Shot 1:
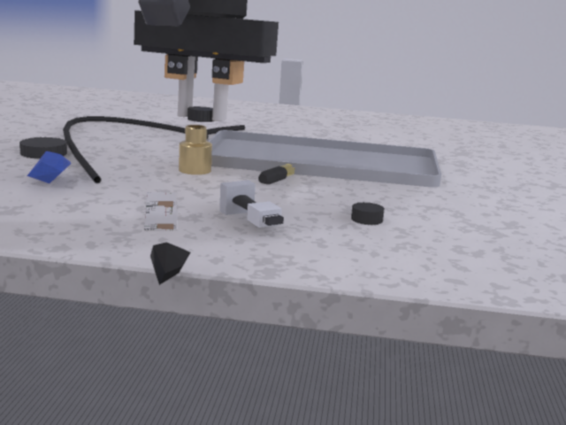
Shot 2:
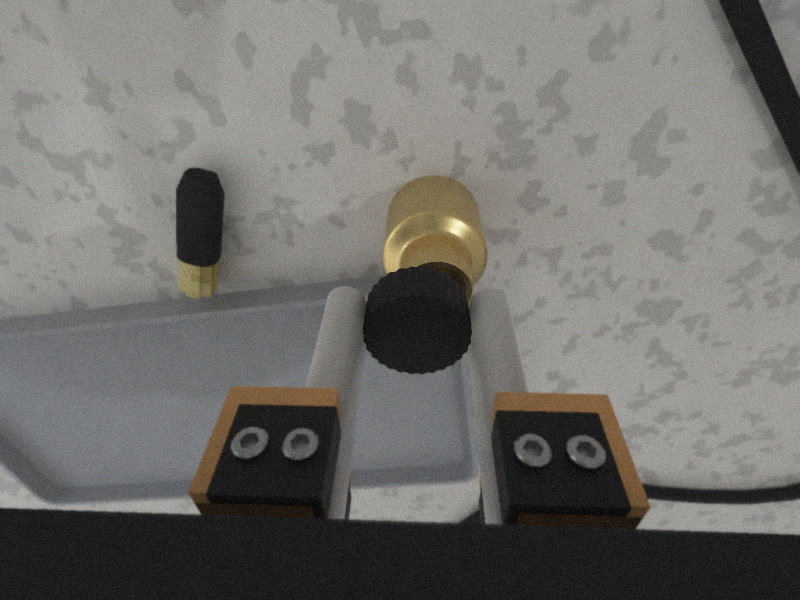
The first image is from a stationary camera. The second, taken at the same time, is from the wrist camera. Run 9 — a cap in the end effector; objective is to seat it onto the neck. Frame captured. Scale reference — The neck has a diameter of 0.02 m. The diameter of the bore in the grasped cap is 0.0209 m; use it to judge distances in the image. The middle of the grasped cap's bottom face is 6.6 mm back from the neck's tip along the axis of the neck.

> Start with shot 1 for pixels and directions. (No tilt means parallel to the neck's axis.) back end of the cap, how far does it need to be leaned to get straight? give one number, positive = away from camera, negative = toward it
-2°
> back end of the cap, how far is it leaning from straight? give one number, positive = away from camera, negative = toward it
+2°
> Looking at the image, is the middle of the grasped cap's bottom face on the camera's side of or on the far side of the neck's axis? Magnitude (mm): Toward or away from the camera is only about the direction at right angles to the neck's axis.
camera's side, 1.6 mm
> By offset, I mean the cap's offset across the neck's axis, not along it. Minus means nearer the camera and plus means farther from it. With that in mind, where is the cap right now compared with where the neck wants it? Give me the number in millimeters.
-1.6 mm
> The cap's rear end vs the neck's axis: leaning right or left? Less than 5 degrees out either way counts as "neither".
neither
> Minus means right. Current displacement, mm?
-4.8 mm
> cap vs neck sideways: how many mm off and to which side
4.8 mm, right
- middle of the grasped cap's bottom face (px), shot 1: (201, 120)
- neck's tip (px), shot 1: (196, 126)
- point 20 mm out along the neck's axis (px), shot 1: (196, 105)
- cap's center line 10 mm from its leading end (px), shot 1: (201, 109)
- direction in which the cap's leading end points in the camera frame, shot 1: [-0.07, 0.96, 0.27]
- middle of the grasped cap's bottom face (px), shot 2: (417, 307)
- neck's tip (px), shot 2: (436, 292)
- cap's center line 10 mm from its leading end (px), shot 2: (417, 334)
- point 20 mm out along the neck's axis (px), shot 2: (438, 341)
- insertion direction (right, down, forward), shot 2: [0.04, -0.58, 0.81]
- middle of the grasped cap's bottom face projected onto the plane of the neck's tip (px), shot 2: (417, 292)
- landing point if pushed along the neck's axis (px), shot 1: (201, 127)
